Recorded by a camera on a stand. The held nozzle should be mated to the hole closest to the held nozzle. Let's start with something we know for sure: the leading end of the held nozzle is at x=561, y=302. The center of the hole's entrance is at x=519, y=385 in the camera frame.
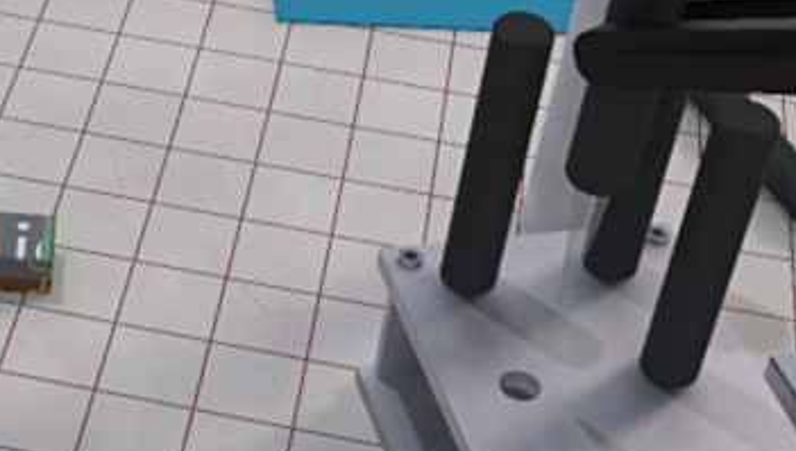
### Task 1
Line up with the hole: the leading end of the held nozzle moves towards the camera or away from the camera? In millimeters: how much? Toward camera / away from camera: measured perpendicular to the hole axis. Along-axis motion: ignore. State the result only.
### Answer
Away, 0.1 mm
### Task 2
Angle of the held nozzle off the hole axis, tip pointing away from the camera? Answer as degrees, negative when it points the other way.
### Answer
7
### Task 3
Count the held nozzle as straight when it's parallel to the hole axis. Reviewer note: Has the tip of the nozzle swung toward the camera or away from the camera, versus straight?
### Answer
The tip has swung 7° away from the camera.
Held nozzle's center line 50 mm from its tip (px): x=609, y=133
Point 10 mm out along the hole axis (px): x=528, y=352
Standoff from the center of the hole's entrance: 26.1 mm
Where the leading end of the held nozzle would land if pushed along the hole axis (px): x=537, y=391
